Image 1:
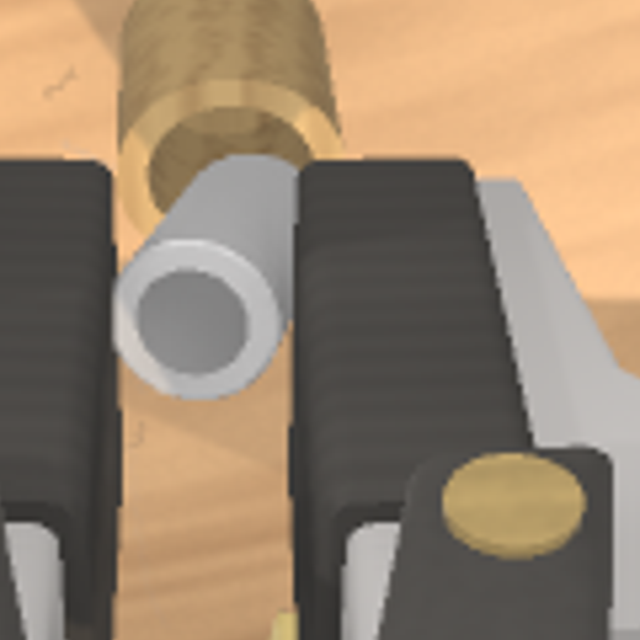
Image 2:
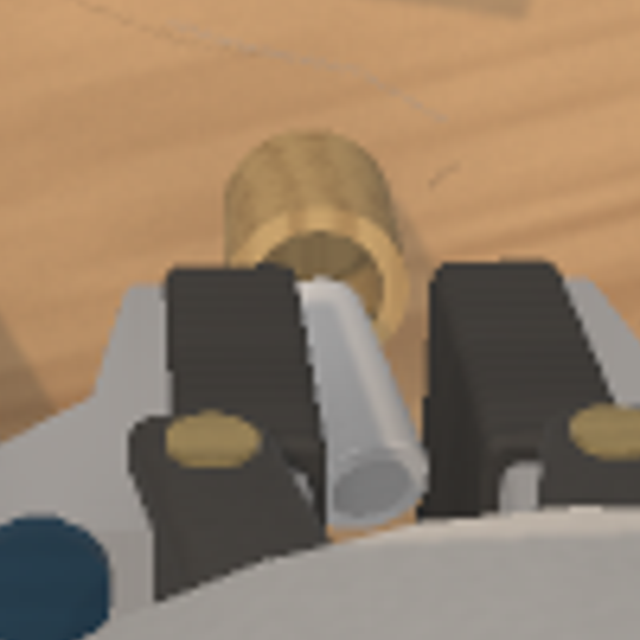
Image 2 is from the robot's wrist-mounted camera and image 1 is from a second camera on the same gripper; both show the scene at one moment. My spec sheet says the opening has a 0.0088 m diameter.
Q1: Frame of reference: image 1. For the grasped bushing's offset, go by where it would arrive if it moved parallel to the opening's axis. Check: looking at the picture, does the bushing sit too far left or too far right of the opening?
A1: Too far right
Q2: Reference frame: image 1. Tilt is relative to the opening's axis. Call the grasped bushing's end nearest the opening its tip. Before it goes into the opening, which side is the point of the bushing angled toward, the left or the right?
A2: It's angled toward the right.
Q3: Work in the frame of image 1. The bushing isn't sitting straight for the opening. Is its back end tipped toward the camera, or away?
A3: Toward
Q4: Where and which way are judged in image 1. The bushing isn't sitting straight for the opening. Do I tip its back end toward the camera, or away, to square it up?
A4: Away
